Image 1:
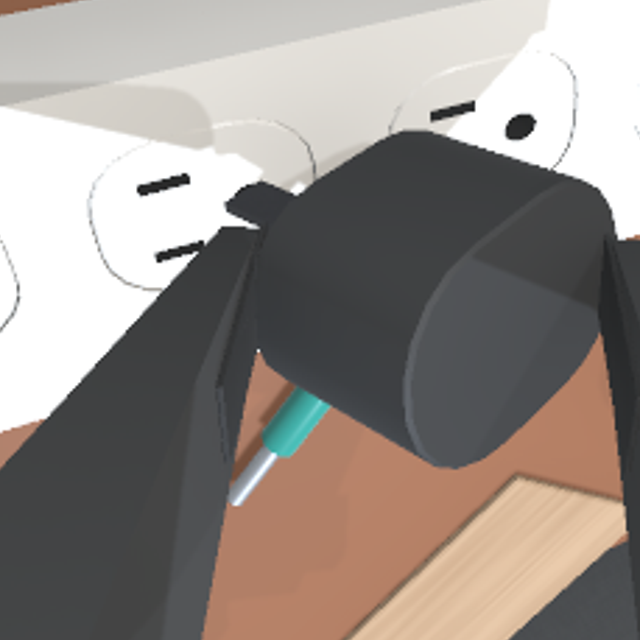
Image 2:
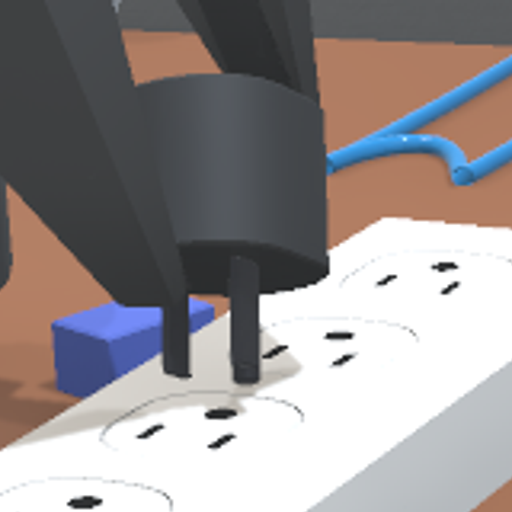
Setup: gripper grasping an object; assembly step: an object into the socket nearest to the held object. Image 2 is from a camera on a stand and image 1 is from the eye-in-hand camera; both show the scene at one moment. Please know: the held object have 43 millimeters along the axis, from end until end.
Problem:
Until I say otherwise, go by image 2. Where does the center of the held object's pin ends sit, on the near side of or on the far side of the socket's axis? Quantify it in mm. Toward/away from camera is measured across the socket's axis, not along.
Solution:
7.7 mm to the far side
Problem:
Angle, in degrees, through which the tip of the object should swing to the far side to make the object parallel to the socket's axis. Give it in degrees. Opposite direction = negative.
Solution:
30
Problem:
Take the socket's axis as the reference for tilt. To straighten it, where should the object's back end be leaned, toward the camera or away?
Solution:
It should be leaned toward the camera.
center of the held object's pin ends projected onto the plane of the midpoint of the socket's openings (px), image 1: (272, 192)
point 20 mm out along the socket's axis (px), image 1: (244, 311)
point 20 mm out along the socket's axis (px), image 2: (194, 301)
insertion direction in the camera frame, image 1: [-0.39, -0.60, 0.70]
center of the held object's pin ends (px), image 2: (228, 377)
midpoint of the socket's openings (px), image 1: (209, 209)
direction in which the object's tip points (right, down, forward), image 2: [0.03, 1.00, -0.01]
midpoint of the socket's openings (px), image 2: (202, 425)
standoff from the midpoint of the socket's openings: 5.1 mm
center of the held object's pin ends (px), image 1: (282, 216)
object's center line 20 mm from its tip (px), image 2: (224, 250)
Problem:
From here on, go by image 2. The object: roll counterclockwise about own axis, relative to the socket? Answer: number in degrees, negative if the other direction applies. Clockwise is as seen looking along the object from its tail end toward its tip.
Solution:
0
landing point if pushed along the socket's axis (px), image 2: (229, 408)
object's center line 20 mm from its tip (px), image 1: (383, 260)
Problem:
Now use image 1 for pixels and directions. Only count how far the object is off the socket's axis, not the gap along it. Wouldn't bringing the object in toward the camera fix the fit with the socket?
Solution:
Yes
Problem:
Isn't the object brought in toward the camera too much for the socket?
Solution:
No
